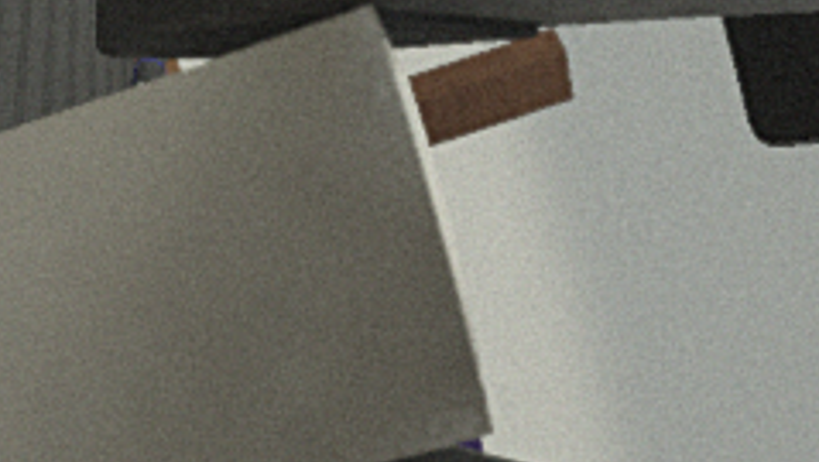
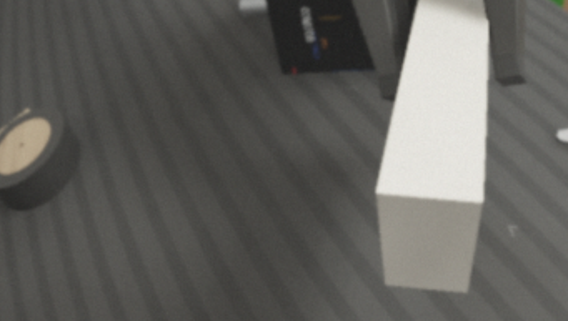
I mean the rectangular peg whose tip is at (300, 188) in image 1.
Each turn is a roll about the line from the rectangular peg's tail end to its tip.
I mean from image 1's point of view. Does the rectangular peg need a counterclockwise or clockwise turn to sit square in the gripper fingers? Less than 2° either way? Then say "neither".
clockwise
